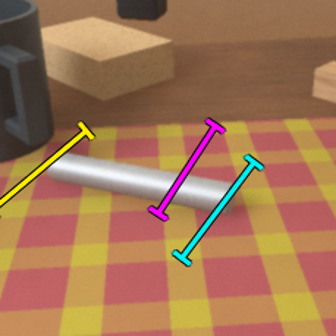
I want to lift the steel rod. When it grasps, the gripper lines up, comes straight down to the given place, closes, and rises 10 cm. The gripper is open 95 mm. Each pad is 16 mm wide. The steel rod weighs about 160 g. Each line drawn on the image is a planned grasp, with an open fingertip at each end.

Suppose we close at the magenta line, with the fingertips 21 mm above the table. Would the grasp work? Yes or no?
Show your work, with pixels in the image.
Open fingertips: (158, 213) and (215, 125)
Way in: clear.
Between the pads: nothing. They close 5 mm short of it.
Answer: No
